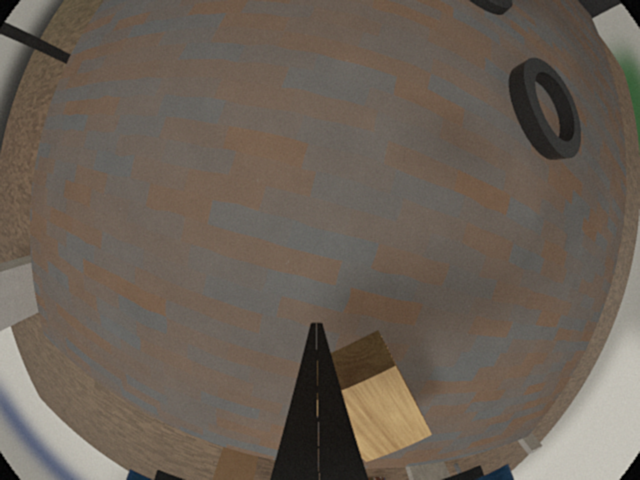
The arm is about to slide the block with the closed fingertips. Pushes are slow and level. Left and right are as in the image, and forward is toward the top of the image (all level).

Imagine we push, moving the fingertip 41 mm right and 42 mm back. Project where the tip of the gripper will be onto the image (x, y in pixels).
(375, 372)

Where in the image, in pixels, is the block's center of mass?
(373, 404)

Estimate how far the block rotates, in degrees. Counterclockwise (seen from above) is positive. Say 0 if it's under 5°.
-11

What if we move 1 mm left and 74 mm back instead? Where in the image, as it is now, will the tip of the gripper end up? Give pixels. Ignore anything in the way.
(316, 405)
